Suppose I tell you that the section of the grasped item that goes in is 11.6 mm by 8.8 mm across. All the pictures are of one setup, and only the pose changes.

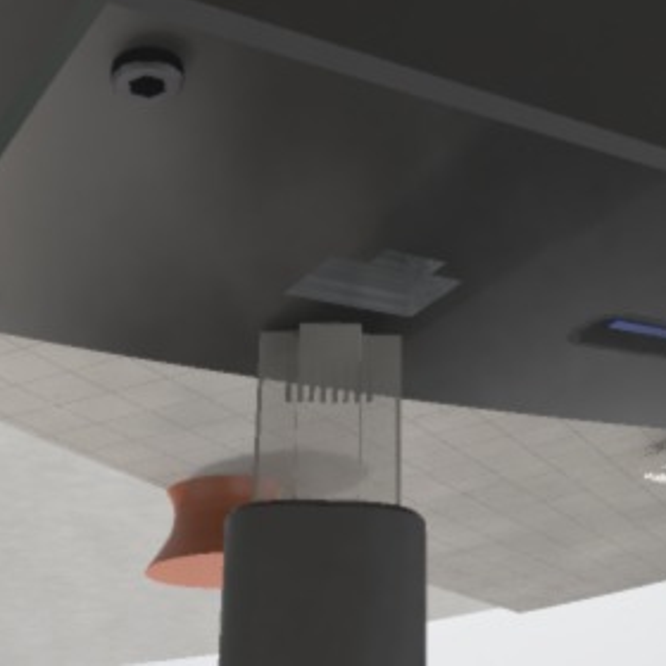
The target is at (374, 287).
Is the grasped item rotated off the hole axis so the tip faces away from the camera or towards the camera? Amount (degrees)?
Towards, 0.8°
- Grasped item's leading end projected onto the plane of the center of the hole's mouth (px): (329, 337)
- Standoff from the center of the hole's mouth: 0.08 cm

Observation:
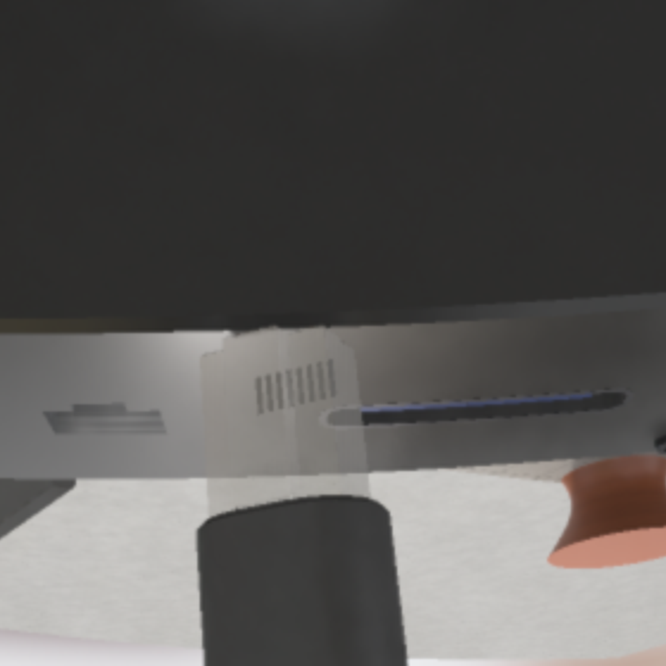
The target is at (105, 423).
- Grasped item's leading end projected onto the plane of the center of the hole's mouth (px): (276, 328)
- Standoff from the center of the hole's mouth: 0.22 cm

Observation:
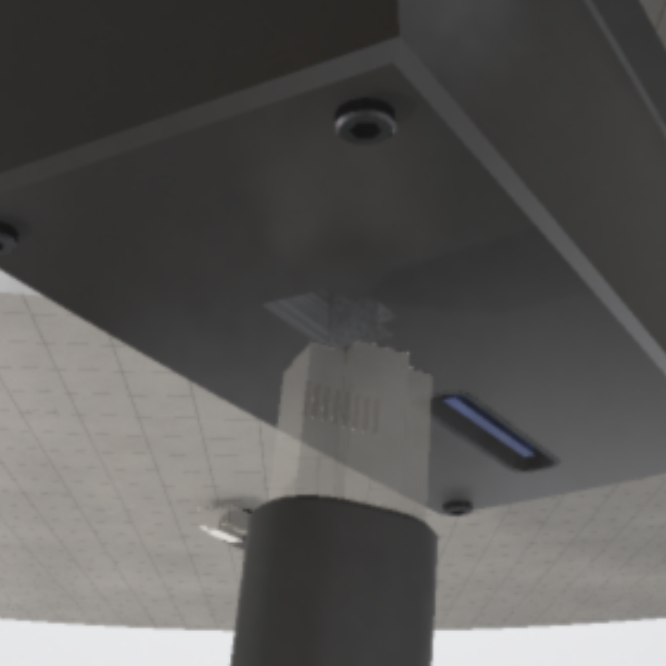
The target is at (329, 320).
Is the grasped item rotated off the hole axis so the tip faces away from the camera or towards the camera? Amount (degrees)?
Away, 6.9°
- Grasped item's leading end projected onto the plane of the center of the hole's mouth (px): (356, 313)
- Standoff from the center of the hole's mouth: 0.57 cm

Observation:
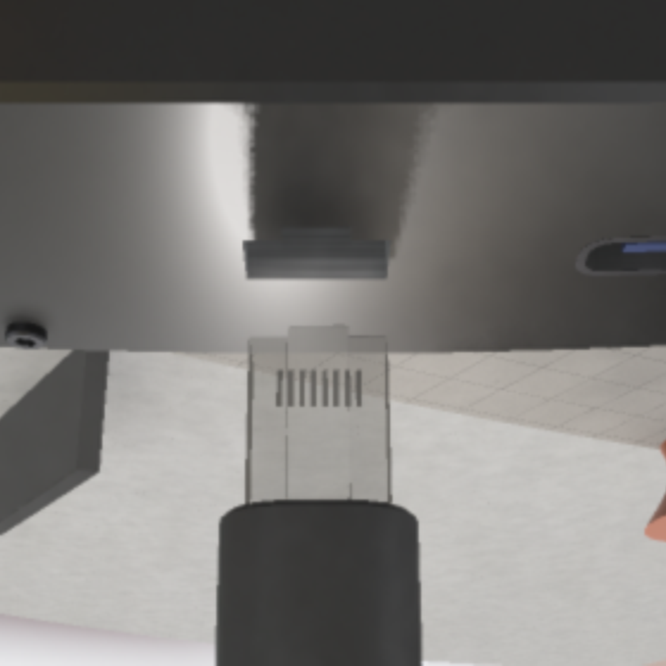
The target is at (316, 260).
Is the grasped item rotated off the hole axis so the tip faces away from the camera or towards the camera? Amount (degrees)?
0.0°
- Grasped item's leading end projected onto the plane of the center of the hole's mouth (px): (318, 288)
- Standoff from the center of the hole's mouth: 0.60 cm

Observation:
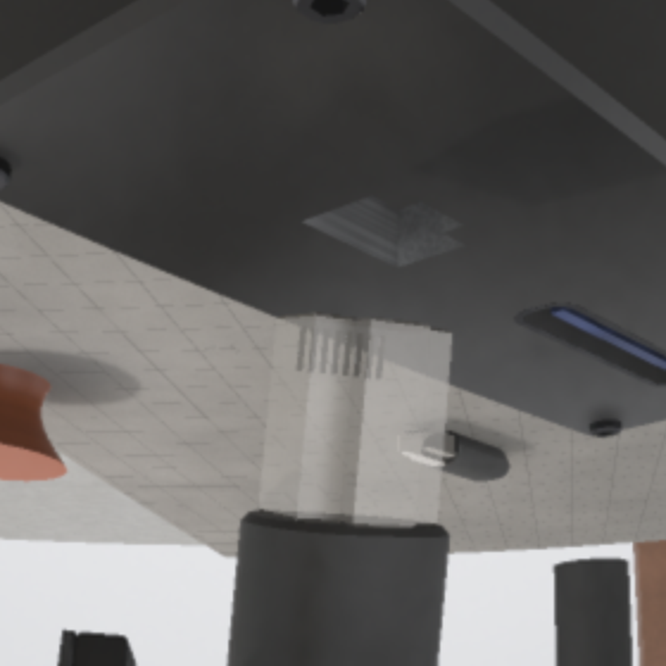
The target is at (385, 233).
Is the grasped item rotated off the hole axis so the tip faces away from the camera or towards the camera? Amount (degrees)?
Towards, 15.2°
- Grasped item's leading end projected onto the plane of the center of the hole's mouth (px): (364, 215)
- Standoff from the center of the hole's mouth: 0.90 cm

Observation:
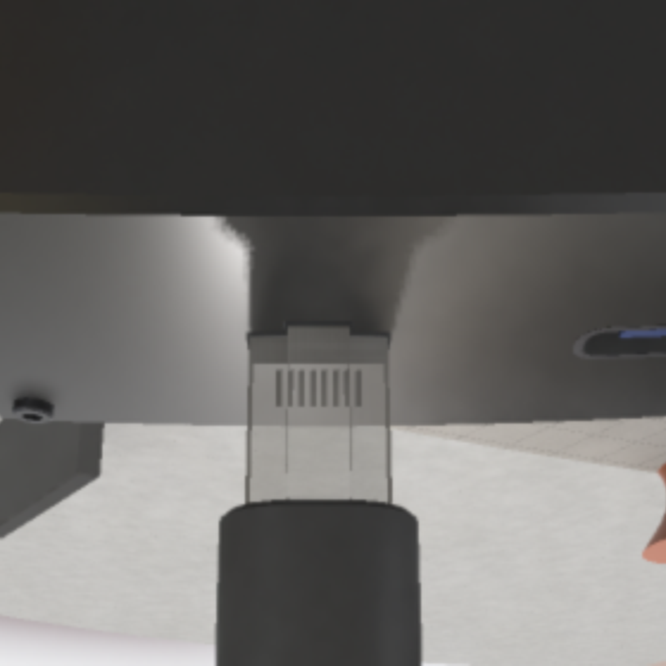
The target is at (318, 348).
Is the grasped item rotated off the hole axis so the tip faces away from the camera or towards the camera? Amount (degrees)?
0.0°
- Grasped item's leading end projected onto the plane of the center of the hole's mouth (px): (318, 348)
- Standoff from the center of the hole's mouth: 0.01 cm

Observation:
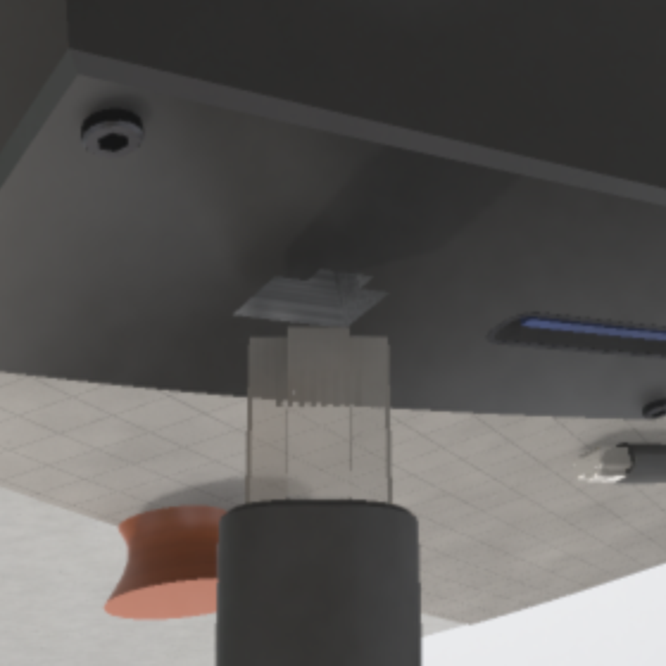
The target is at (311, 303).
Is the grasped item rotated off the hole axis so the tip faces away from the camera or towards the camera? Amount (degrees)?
Towards, 0.3°
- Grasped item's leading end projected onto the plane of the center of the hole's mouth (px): (307, 295)
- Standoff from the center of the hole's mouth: 0.54 cm

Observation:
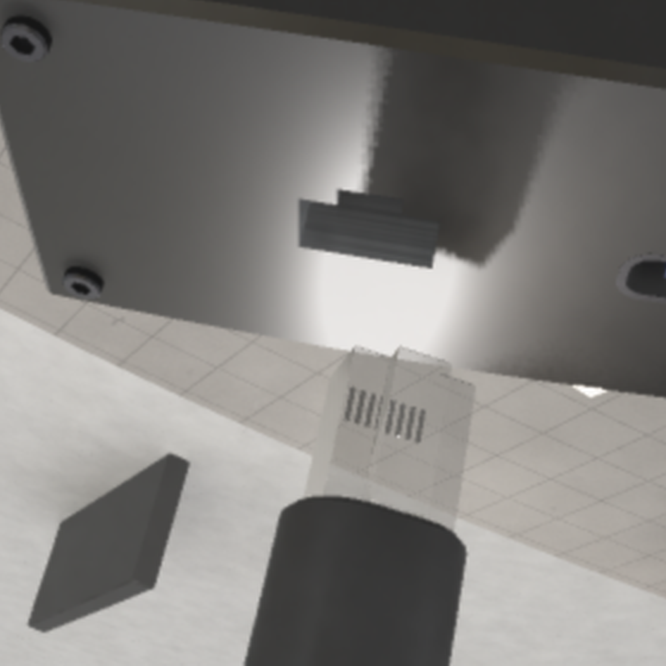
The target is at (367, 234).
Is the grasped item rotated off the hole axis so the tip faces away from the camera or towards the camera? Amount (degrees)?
0.0°
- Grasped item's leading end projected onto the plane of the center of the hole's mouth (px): (416, 303)
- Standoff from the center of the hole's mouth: 0.83 cm
